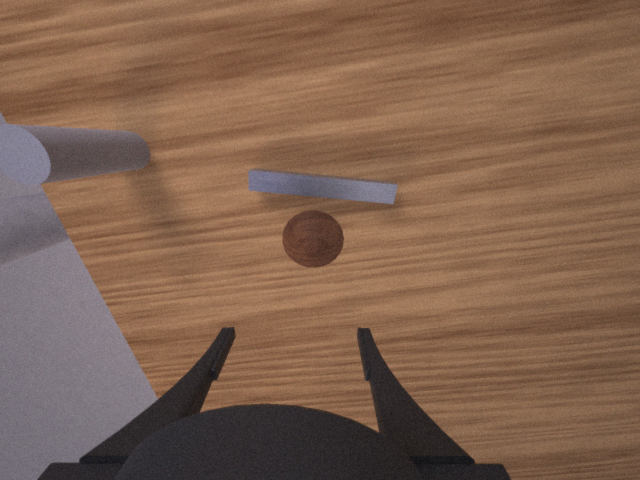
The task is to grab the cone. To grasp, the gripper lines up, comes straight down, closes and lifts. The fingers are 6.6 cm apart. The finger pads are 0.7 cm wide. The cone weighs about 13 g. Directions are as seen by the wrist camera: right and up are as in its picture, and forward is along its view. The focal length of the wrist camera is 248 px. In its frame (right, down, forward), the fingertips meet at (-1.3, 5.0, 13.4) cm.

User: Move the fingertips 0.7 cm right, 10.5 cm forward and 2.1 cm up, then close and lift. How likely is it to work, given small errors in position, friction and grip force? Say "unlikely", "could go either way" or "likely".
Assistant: unlikely

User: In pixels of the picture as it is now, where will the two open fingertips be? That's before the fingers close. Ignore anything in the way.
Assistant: (280, 269) and (348, 269)

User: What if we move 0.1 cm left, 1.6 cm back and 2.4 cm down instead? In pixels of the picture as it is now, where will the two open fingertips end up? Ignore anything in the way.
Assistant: (221, 393) and (359, 394)

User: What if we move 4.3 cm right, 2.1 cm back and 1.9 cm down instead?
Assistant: (314, 390) and (458, 391)

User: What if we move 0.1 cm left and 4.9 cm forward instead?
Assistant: (256, 306) and (345, 307)

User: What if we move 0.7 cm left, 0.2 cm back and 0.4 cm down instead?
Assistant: (220, 340) and (344, 340)
